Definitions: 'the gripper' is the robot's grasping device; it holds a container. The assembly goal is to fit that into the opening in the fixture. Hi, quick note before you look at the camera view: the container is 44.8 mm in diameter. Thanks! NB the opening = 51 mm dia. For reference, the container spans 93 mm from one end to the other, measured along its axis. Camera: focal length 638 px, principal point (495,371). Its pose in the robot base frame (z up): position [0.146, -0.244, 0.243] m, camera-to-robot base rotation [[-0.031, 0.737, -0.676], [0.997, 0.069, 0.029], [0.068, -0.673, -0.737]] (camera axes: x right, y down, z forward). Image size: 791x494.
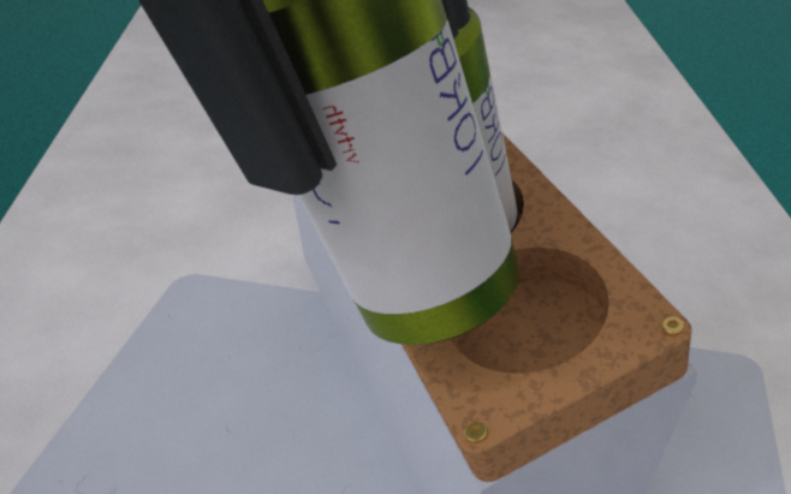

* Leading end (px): (443,295)
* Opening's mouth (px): (525,305)
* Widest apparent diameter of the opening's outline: 164 px
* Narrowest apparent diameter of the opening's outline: 123 px
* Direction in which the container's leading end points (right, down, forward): [0.27, 0.71, 0.65]
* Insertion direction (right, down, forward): [0.18, 0.57, 0.80]
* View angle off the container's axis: 57 degrees
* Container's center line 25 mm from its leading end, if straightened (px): (418,227)
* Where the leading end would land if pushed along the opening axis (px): (461,345)
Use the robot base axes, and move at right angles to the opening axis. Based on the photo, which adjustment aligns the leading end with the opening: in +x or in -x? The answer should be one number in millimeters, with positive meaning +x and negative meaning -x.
-12.7
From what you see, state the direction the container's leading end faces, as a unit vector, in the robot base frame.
[0.07, 0.33, -0.94]
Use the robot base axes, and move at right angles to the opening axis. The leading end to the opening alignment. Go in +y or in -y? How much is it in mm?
19.0 mm +y
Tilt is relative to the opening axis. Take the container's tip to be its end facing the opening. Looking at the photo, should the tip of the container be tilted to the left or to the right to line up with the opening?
To the left.
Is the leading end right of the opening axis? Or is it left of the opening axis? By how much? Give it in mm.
22.3 mm left
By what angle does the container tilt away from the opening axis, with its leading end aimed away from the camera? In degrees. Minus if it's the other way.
-13
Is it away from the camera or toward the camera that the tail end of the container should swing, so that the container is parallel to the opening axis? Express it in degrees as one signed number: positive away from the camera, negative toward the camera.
-13
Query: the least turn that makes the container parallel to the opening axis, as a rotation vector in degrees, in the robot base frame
[-6, 11, 4]
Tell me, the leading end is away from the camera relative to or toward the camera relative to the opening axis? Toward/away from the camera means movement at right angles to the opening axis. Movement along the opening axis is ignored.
Toward
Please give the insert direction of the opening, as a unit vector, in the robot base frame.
[-0.13, 0.24, -0.96]
